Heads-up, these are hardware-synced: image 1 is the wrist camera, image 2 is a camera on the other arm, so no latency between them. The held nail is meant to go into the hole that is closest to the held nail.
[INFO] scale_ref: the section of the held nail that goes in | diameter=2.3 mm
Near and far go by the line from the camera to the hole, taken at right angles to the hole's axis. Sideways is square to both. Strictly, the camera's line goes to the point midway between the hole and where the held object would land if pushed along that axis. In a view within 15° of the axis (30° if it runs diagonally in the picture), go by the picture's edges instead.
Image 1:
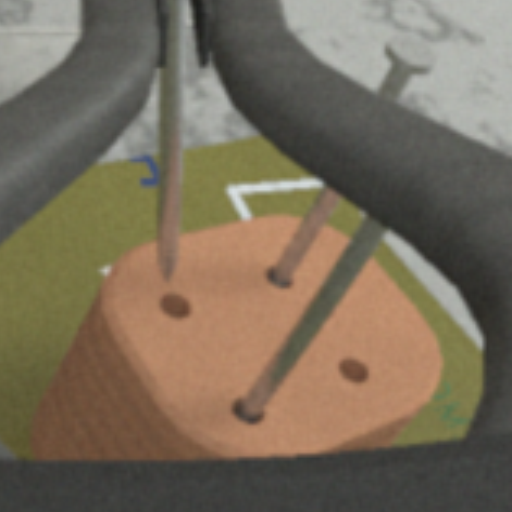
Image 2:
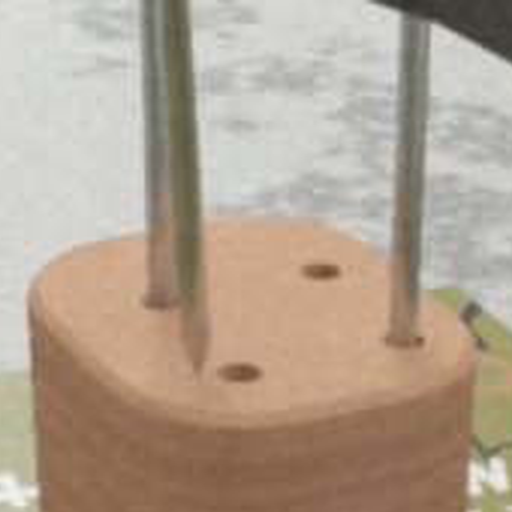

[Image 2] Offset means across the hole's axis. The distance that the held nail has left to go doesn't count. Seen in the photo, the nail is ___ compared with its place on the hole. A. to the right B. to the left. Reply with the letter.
B

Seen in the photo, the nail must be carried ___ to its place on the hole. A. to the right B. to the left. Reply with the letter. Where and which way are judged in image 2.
A

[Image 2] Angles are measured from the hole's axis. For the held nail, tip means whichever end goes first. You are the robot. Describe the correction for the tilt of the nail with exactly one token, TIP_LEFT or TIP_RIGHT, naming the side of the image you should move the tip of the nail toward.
TIP_LEFT

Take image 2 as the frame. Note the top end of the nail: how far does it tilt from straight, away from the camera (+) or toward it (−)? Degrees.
-18°

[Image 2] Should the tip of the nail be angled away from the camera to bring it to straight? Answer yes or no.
no

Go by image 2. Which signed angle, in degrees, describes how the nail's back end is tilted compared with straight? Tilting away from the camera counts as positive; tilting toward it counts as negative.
-18°

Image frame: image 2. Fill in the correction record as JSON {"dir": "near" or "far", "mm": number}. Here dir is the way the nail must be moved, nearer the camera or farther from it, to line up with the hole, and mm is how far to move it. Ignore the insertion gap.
{"dir": "far", "mm": 0.6}

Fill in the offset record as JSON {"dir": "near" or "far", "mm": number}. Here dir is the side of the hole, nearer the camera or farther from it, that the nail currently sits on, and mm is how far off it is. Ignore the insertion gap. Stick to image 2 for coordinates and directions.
{"dir": "near", "mm": 0.6}
